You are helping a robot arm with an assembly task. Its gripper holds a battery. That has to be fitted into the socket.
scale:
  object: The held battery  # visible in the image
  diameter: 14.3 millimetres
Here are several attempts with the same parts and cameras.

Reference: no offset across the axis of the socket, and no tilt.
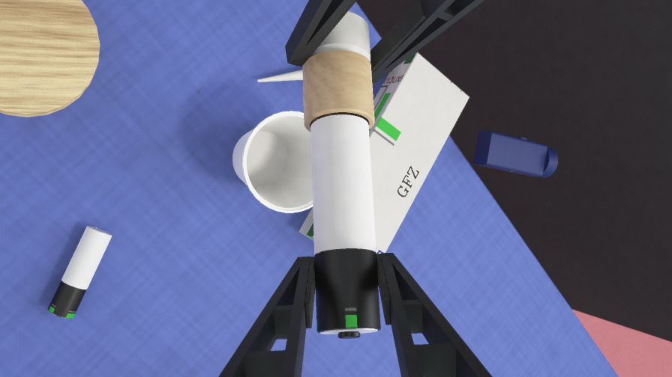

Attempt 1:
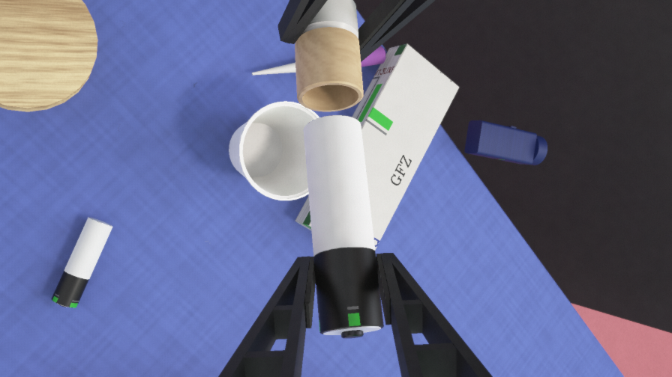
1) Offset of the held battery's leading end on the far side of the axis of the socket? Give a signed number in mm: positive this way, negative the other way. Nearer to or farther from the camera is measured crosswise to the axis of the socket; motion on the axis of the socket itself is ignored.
-5.6
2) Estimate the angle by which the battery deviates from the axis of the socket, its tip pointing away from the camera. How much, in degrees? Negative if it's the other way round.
1
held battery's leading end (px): x=332, y=126
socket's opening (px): x=330, y=98
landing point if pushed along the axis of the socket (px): x=329, y=88
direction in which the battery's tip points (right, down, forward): [-0.09, -0.94, 0.32]

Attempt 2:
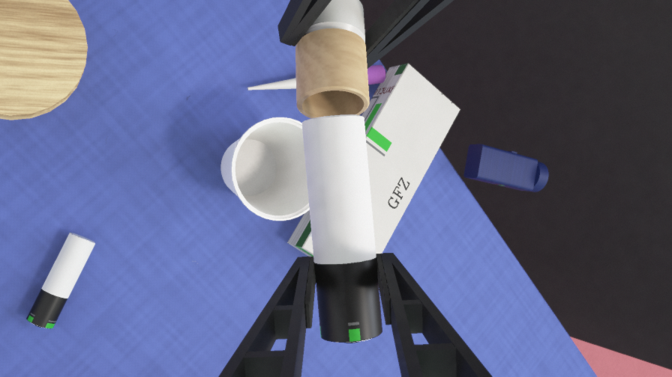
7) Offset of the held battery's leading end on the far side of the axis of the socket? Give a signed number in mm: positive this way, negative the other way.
-4.3
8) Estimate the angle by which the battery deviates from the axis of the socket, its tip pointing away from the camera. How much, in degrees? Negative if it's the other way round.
-20
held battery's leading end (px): x=332, y=118
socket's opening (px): x=333, y=105
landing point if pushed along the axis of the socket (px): x=331, y=97
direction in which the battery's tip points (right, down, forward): [-0.09, -1.00, 0.00]

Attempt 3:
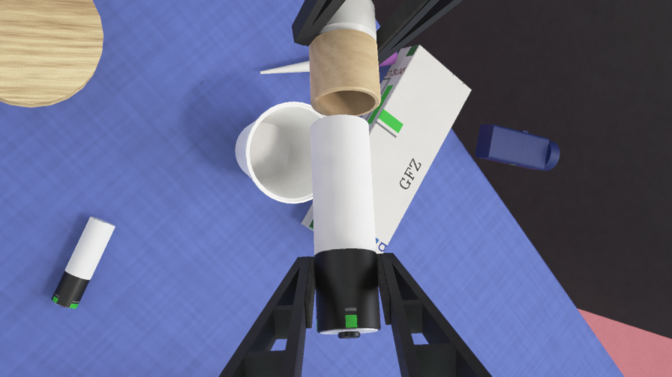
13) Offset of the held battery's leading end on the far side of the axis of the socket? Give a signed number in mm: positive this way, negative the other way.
0.8
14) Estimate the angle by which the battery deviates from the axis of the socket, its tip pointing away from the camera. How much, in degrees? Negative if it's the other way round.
0
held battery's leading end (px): x=339, y=125
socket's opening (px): x=345, y=104
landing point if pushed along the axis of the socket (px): x=338, y=105
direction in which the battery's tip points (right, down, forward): [-0.04, -0.95, 0.30]

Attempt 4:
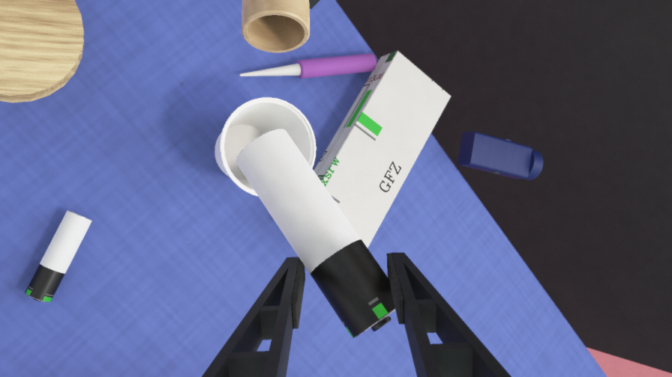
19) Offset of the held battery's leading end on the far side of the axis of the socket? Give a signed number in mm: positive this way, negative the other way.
3.5
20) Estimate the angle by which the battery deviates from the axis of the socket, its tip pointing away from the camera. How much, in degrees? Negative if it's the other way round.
-4
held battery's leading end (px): x=260, y=146
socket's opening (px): x=275, y=33
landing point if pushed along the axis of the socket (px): x=262, y=41
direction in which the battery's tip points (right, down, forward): [-0.56, -0.80, 0.21]

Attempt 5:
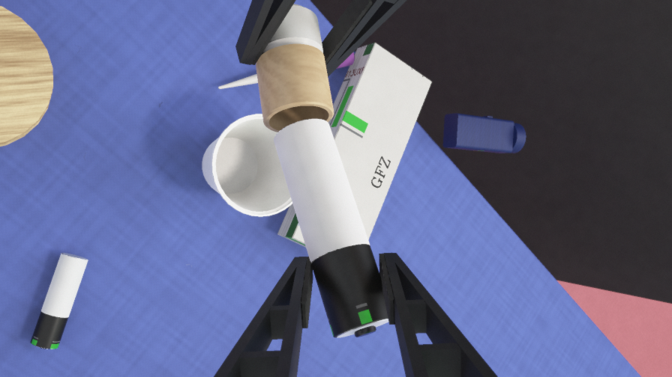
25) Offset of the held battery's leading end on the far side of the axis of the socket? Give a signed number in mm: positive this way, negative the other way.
2.1
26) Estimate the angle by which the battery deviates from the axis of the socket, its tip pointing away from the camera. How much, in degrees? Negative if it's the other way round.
1
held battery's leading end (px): x=301, y=132
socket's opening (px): x=299, y=119
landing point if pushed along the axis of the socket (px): x=299, y=122
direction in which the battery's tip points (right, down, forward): [-0.30, -0.90, 0.31]

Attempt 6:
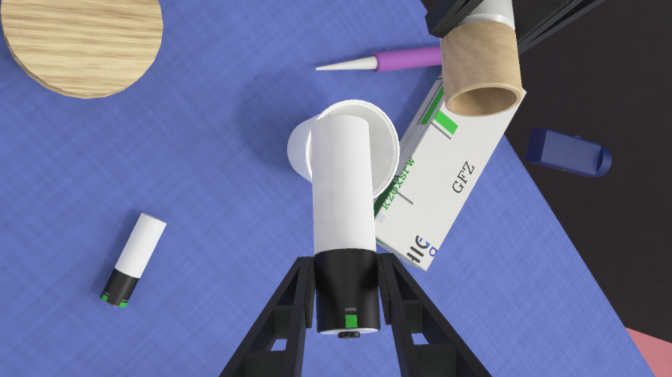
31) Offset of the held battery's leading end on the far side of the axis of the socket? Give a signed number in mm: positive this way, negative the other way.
7.1
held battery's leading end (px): x=339, y=125
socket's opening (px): x=483, y=102
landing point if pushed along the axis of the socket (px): x=339, y=124
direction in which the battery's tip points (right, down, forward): [-0.04, -0.95, 0.30]
